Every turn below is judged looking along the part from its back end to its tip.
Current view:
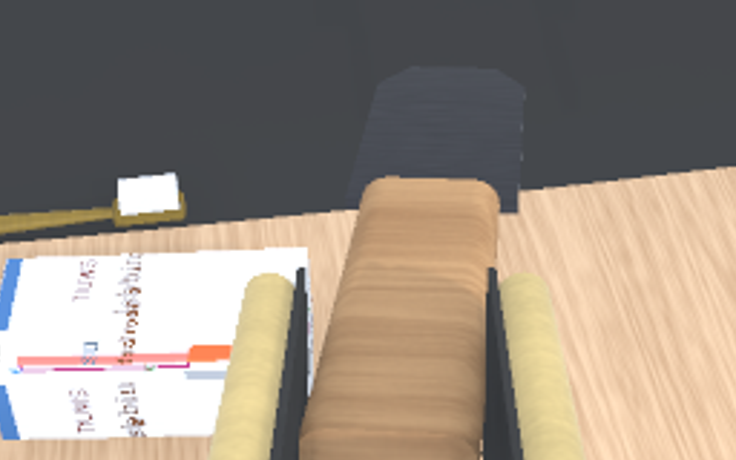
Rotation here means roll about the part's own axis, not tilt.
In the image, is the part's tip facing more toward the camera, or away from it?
Away
